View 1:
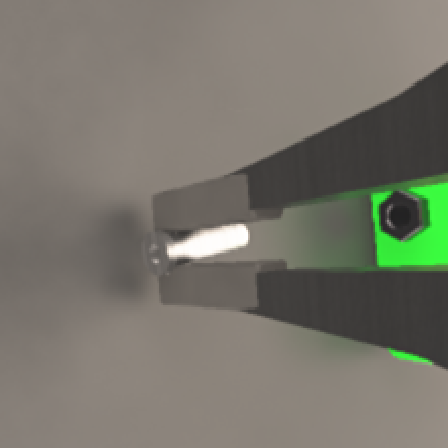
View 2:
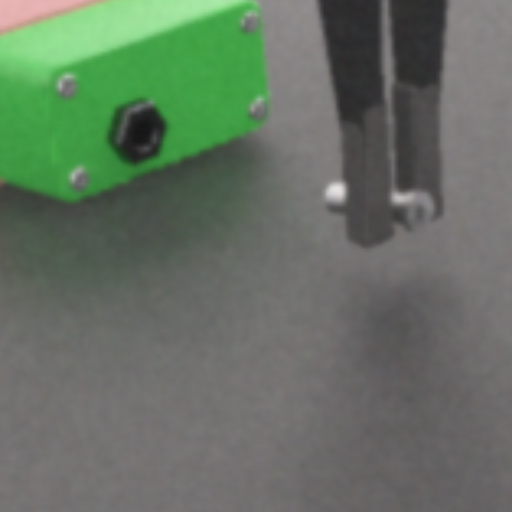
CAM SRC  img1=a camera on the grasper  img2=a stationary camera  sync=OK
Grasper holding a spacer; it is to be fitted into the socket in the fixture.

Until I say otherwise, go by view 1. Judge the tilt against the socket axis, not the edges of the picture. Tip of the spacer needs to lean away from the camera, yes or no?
No

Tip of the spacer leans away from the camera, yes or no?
Yes

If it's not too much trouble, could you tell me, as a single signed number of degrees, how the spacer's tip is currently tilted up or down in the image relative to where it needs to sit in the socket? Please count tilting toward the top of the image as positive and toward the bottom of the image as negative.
+4°

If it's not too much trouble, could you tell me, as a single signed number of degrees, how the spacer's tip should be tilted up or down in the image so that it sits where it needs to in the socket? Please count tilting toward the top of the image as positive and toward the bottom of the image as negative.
-4°

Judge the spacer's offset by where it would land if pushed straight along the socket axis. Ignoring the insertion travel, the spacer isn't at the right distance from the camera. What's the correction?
Bring it closer to the camera.

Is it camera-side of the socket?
No.
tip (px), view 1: (237, 235)
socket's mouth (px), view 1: (398, 215)
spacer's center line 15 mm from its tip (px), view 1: (188, 246)
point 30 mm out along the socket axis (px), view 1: (333, 223)
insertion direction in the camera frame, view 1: [0.81, -0.12, 0.58]
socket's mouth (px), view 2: (144, 134)
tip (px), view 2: (334, 198)
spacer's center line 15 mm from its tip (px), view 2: (387, 206)
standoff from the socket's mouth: 62 mm
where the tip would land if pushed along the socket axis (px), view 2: (146, 142)
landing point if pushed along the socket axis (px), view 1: (392, 217)
